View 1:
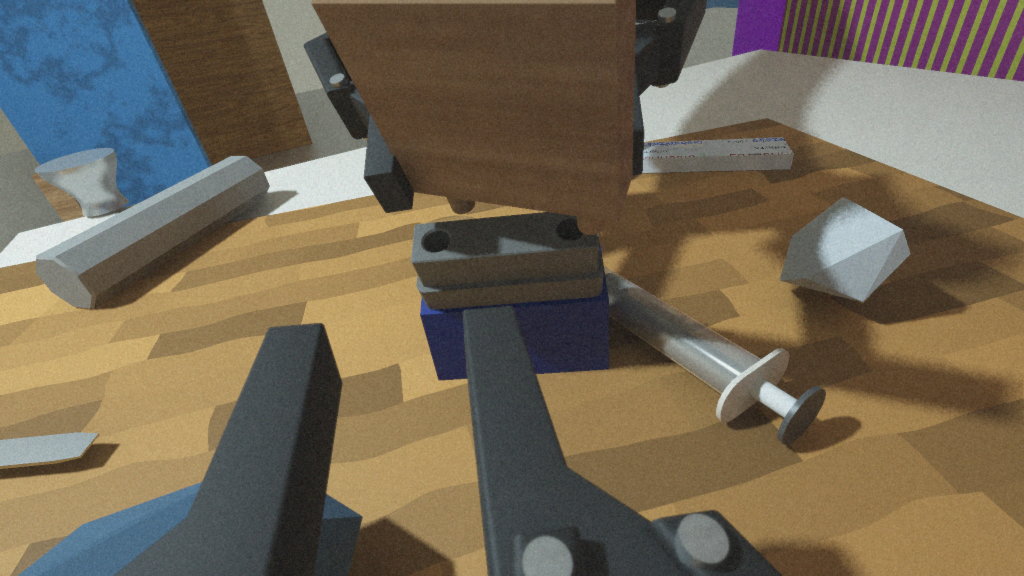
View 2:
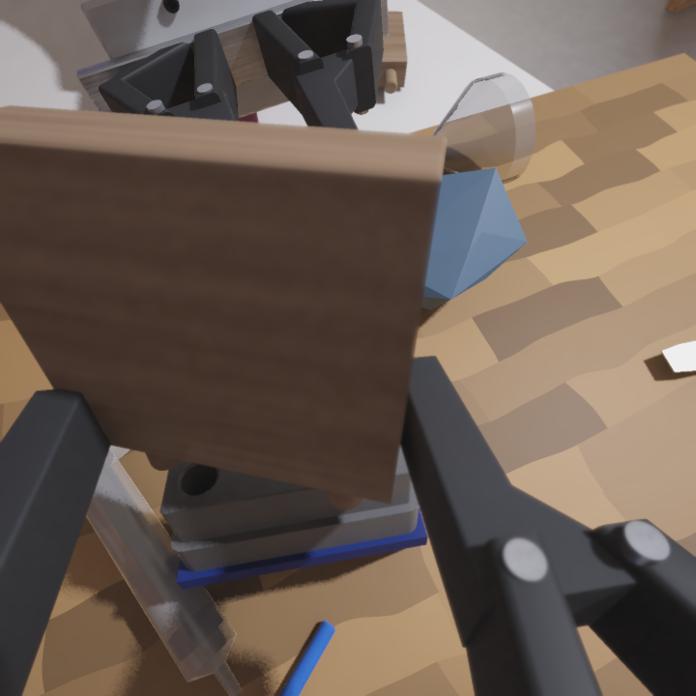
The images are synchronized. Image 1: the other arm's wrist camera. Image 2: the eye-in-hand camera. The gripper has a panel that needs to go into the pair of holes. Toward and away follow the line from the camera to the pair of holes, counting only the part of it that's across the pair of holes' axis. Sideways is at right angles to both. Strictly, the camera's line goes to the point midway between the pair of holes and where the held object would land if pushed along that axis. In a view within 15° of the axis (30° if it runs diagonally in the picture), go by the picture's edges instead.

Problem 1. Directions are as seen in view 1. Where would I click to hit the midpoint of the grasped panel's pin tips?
(524, 215)
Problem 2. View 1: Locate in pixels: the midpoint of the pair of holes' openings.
(502, 234)
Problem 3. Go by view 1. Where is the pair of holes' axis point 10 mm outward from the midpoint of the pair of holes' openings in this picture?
(497, 211)
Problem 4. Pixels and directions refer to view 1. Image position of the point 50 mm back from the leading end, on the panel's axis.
(483, 59)
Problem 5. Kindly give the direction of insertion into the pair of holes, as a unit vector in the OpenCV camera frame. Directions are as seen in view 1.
[0.11, 0.52, 0.84]
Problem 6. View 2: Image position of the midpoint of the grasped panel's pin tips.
(253, 475)
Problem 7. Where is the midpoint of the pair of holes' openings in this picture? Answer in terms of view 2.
(287, 462)
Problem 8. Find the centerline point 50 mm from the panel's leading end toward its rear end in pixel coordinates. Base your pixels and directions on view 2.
(206, 263)
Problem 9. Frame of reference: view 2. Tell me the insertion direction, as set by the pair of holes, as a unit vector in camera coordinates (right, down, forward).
[0.06, 0.76, 0.65]
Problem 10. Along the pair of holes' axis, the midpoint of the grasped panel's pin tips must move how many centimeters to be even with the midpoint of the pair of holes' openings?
0.3 cm
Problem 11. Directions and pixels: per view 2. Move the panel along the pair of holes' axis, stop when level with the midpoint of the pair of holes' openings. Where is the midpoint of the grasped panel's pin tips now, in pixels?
(256, 483)
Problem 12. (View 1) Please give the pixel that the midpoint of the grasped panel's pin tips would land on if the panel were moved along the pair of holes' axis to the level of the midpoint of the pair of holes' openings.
(525, 221)
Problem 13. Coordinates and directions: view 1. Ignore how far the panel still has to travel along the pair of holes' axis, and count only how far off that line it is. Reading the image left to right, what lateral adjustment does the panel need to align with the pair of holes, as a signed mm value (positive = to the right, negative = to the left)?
-7 mm
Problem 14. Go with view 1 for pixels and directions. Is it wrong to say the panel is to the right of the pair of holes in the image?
No
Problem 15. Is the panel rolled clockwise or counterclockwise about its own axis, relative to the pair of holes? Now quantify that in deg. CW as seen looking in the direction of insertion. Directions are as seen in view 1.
clockwise, 21°
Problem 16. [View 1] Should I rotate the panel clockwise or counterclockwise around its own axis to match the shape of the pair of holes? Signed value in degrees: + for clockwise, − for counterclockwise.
-21
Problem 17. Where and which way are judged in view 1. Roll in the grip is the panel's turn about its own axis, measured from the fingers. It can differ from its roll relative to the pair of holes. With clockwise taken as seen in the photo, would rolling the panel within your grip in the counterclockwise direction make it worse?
No
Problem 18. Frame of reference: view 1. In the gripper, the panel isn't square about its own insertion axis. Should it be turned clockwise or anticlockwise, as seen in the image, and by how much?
anticlockwise, 21°
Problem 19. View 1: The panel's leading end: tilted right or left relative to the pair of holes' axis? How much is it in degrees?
right, 4°
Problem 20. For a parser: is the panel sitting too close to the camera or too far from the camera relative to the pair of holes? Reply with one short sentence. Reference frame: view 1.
It is too far from the camera.
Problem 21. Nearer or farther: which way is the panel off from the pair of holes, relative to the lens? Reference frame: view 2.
Nearer
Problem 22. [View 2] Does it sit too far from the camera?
No.
